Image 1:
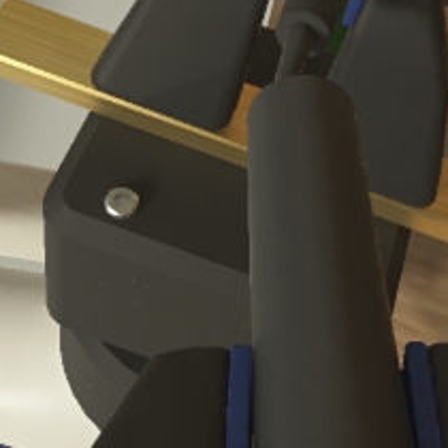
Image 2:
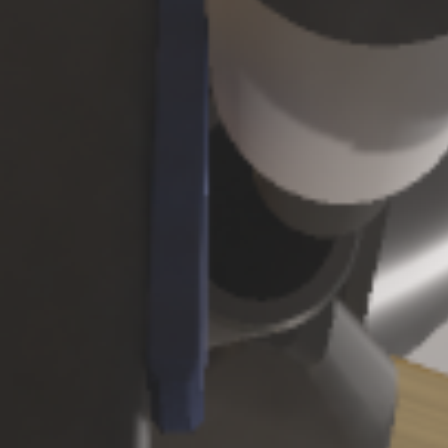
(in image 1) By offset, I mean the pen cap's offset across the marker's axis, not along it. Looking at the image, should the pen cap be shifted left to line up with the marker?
Yes
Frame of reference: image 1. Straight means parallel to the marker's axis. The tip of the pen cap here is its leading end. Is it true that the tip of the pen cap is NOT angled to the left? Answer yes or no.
no
